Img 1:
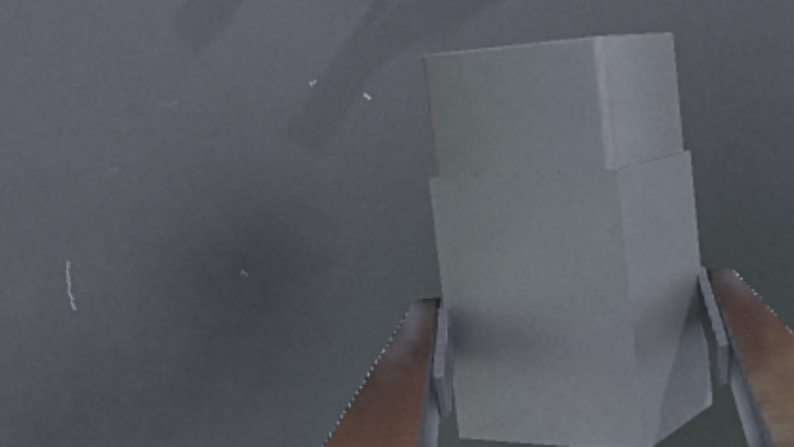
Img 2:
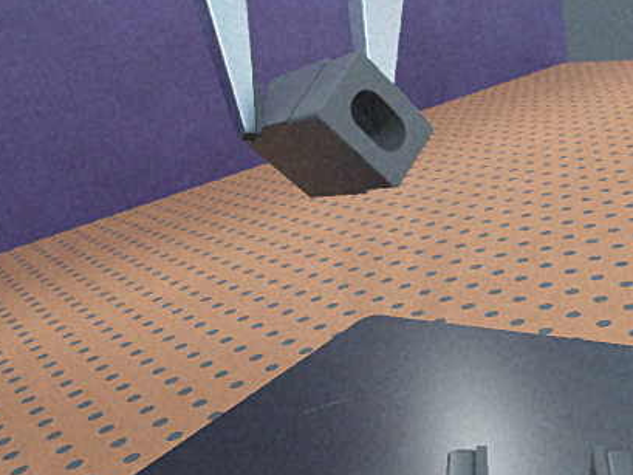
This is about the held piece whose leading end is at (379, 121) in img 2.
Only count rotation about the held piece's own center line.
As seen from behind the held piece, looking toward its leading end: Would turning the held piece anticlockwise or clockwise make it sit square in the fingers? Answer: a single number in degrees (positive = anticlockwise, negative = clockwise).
-32
